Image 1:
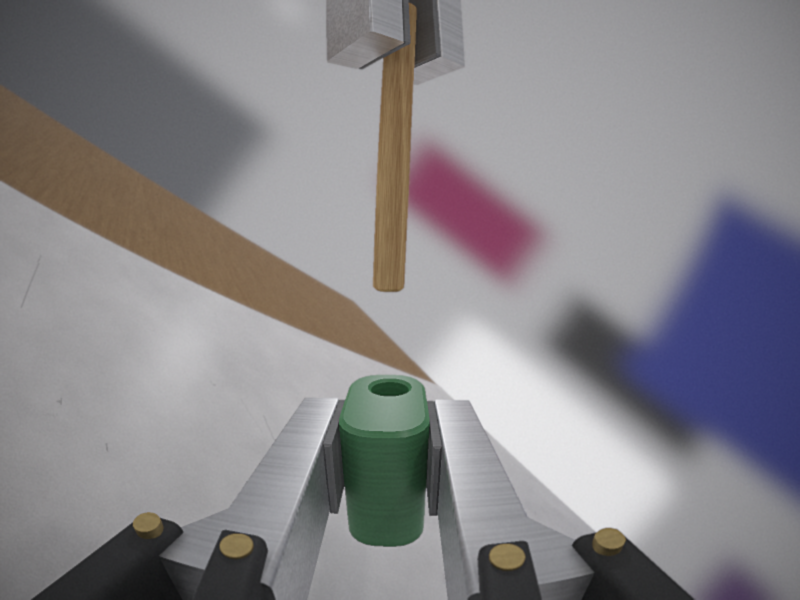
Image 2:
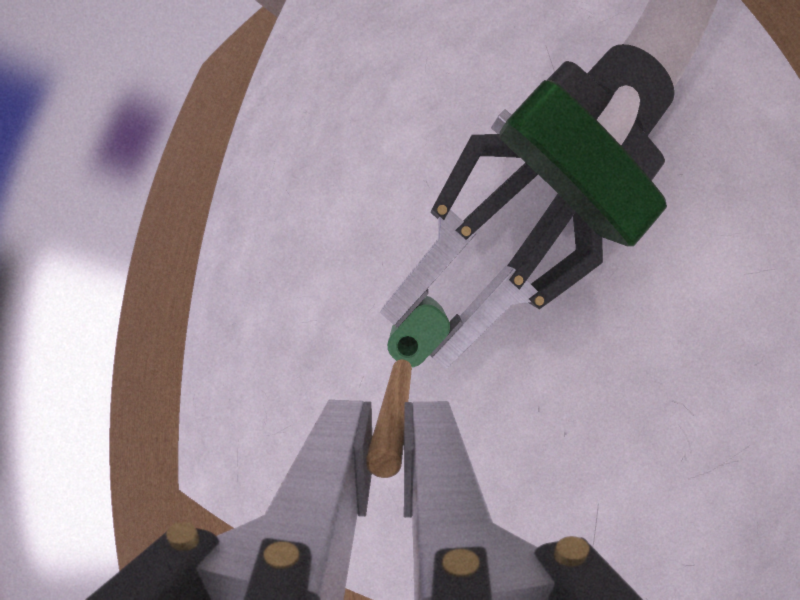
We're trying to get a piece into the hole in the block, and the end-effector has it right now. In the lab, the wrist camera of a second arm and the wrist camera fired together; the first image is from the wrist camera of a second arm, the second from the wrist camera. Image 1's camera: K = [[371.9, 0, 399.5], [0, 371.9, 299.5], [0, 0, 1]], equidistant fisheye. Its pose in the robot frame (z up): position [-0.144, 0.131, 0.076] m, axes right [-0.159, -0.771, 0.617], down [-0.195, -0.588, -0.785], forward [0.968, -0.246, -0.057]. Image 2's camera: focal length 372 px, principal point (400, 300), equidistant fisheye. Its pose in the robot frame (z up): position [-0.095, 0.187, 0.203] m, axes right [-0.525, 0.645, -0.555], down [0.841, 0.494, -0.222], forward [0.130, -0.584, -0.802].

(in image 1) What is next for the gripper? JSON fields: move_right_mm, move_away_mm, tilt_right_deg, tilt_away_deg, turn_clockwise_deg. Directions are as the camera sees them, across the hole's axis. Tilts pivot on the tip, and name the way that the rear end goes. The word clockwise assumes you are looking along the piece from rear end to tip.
{"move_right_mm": 0.3, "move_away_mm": -3.5, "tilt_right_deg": -2, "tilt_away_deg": 0, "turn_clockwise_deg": 0}
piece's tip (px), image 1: (388, 290)
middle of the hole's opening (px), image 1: (389, 387)
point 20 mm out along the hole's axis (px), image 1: (389, 314)
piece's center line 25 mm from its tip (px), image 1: (392, 192)
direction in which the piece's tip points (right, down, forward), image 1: [-0.04, 0.98, 0.20]
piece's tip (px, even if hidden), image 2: (402, 368)
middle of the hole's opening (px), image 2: (407, 346)
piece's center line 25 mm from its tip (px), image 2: (398, 387)
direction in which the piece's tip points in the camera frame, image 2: [0.06, -0.10, 0.99]
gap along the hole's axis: 25 mm
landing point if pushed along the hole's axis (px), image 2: (403, 352)
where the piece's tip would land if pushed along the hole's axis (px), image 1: (388, 381)
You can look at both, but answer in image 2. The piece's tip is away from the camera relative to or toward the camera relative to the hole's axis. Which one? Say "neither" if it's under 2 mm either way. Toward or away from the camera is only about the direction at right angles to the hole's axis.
away
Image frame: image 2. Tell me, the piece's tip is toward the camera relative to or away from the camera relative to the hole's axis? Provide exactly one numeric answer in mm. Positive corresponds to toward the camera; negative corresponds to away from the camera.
-3
